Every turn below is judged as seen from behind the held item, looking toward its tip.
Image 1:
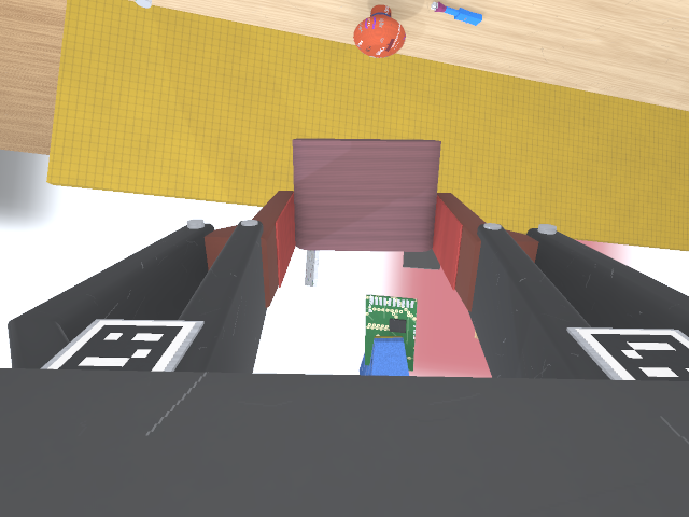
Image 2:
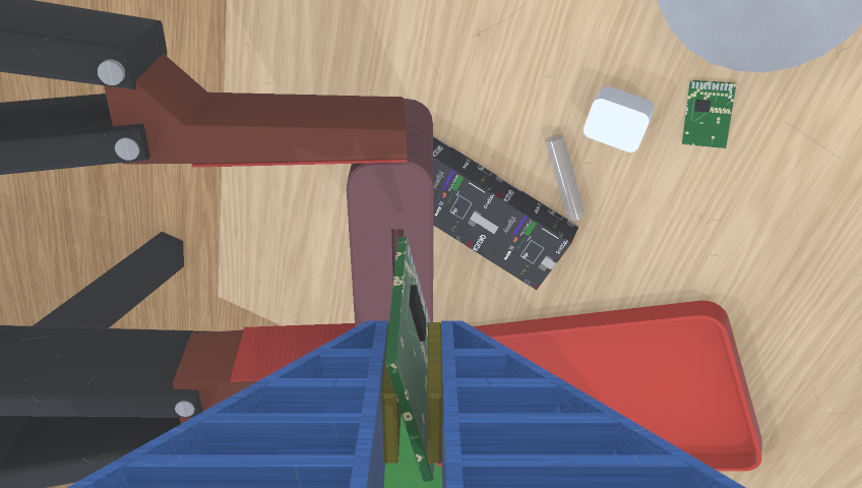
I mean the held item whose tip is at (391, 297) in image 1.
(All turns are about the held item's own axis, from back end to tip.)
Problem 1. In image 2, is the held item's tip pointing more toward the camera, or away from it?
away
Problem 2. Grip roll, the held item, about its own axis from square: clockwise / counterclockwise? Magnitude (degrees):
13° counterclockwise
